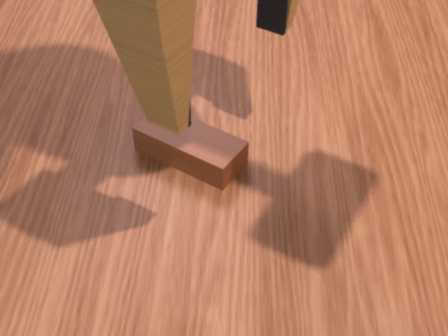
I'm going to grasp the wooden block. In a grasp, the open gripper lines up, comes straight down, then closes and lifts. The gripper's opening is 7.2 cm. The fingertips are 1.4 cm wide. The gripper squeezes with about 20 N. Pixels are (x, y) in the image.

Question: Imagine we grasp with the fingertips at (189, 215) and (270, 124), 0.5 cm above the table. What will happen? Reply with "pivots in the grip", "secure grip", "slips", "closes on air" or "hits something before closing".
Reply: secure grip
